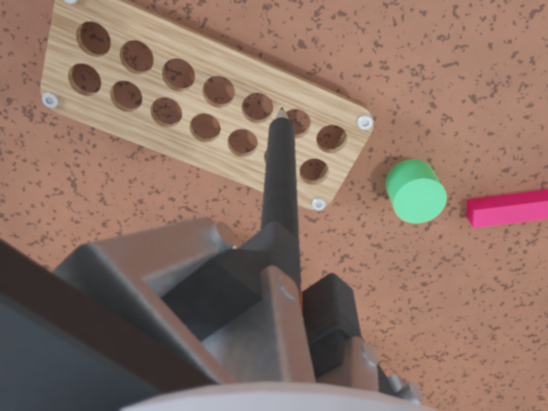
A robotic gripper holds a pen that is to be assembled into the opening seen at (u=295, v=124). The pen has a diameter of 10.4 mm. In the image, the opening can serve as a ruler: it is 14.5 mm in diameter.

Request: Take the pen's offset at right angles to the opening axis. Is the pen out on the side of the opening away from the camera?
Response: No
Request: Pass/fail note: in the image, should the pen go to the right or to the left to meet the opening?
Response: To the right
